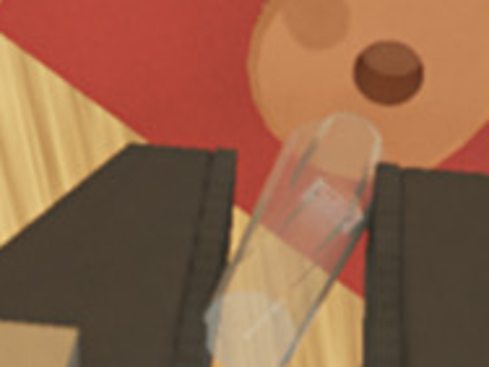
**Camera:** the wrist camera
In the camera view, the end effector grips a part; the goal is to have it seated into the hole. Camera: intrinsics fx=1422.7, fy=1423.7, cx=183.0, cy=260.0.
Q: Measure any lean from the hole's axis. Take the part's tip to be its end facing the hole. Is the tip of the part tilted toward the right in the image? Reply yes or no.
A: yes
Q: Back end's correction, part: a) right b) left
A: a
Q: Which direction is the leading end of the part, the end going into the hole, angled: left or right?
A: right
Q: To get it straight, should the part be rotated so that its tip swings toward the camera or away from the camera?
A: Toward the camera
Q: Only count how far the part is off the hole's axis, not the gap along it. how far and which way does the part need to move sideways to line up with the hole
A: 1.9 mm right
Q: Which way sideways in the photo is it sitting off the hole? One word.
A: left
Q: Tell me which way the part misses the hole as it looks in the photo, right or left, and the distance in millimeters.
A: Left, 1.9 millimeters
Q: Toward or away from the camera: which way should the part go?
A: Toward the camera
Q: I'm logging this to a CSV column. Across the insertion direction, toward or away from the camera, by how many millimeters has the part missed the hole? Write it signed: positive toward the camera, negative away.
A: -3.5
